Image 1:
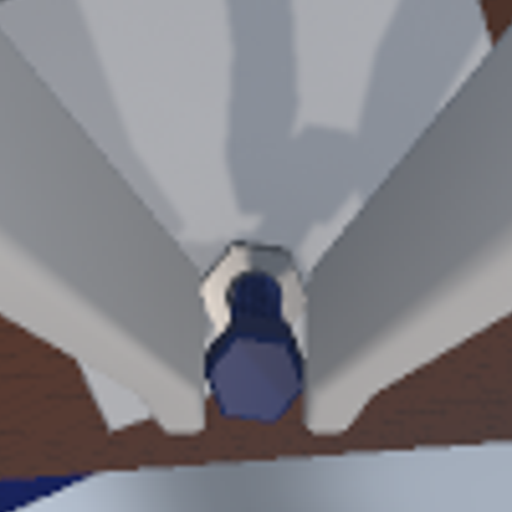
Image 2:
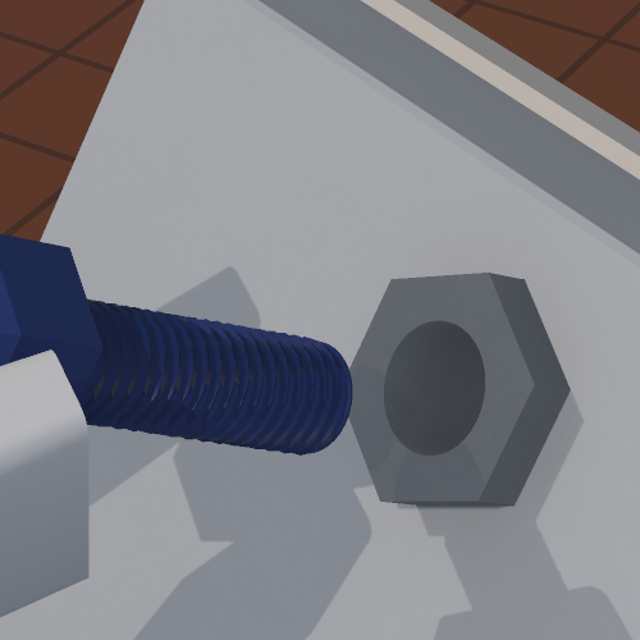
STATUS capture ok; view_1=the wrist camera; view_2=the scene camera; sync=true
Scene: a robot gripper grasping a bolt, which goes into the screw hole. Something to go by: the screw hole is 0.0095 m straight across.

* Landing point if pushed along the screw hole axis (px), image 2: (404, 410)
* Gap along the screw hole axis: 9.3 mm
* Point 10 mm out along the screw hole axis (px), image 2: (334, 373)
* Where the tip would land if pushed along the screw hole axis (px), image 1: (256, 279)
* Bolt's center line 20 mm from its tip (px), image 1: (256, 343)
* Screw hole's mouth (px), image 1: (254, 297)
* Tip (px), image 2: (312, 397)
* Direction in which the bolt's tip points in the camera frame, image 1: [0.01, -0.45, 0.90]
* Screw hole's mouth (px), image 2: (433, 388)
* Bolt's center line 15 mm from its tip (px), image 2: (153, 372)
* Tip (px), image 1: (257, 297)
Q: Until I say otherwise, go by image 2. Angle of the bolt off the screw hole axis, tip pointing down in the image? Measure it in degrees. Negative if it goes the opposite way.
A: 0.7
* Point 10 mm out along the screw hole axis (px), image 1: (254, 316)
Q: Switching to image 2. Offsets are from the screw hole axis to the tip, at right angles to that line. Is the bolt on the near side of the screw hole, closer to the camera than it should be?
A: No
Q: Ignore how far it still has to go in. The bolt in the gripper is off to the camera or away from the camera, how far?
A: Away from the camera, 2.4 mm.
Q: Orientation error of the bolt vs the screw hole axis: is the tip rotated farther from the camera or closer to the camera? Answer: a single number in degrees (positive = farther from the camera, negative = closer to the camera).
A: 1.3
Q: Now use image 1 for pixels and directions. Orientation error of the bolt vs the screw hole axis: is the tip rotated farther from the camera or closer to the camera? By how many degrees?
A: 1.4° closer
